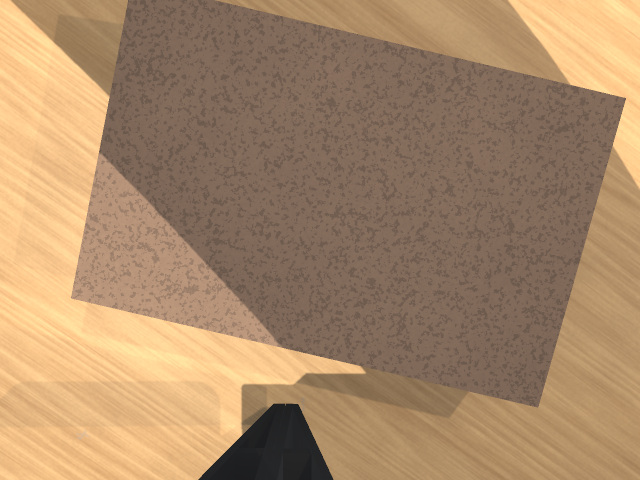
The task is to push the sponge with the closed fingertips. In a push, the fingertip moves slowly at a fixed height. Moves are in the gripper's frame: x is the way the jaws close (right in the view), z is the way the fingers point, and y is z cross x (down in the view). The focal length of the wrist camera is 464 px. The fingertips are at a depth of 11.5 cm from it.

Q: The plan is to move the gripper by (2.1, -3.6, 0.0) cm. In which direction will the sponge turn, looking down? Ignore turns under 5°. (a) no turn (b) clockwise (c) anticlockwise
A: c
